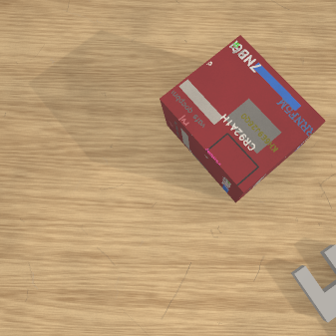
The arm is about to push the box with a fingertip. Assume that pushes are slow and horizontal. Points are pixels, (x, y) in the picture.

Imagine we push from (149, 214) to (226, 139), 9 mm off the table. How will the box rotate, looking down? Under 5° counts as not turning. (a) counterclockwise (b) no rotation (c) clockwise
b
